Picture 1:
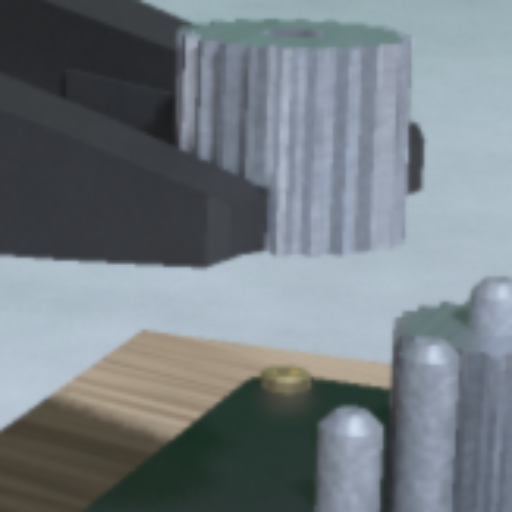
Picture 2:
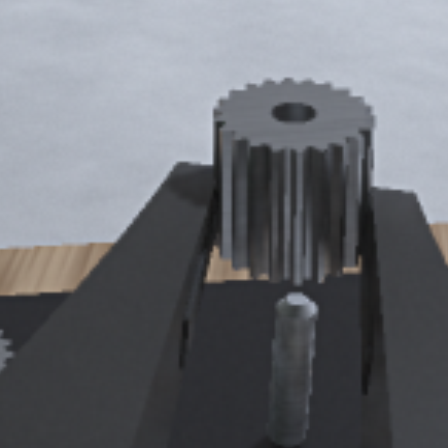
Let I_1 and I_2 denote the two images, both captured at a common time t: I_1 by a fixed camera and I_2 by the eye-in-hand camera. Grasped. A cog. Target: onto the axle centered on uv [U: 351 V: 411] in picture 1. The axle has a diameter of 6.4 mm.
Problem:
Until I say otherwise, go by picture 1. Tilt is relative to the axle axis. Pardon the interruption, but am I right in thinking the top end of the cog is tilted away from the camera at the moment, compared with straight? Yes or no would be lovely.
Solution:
Yes
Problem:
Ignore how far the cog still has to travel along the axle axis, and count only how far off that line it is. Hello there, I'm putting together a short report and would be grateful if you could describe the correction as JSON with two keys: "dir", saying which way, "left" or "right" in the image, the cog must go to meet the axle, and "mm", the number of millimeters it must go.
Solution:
{"dir": "right", "mm": 7}
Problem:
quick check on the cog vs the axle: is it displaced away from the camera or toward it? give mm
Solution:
away from the camera, 7 mm
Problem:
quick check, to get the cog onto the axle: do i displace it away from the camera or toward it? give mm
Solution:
toward the camera, 7 mm
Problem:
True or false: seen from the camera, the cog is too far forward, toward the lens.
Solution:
False
